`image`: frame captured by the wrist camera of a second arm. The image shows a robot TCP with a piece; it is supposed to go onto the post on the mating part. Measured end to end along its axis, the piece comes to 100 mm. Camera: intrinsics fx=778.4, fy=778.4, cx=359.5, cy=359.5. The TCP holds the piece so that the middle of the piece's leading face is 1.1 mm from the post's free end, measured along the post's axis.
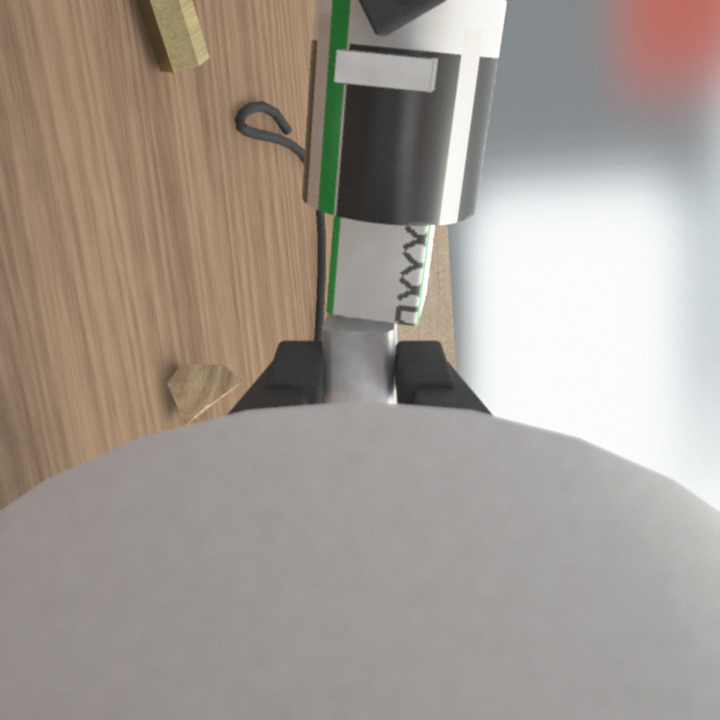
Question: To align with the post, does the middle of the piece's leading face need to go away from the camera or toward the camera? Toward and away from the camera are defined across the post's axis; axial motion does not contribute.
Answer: toward

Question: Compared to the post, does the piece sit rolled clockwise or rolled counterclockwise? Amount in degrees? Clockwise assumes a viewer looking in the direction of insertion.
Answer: clockwise, 3.8 degrees

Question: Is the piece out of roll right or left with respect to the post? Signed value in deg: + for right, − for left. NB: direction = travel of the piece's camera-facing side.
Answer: -3.8

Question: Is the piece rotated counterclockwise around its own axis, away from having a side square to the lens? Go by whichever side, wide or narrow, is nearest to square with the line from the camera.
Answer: no

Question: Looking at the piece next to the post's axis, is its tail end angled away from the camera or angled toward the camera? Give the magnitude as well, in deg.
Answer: toward, 0.3 degrees

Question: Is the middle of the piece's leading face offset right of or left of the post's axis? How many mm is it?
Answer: right, 4 mm

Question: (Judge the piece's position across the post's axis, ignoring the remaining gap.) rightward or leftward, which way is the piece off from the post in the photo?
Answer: rightward

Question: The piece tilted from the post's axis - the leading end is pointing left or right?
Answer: left

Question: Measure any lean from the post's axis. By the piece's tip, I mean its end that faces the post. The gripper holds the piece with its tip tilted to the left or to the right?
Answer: The tip is tilted to the left.

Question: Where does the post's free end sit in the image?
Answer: [361, 314]

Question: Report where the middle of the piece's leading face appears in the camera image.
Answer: [378, 302]

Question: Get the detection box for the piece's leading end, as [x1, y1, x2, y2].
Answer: [324, 280, 426, 327]

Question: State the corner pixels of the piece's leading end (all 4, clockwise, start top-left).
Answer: [345, 280], [426, 291], [417, 327], [324, 314]

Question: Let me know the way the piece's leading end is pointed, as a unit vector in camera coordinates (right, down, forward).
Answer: [-0.09, 0.92, 0.38]

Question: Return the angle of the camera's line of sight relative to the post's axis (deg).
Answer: 71.5 degrees

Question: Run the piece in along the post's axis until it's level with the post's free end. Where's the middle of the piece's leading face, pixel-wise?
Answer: [378, 307]
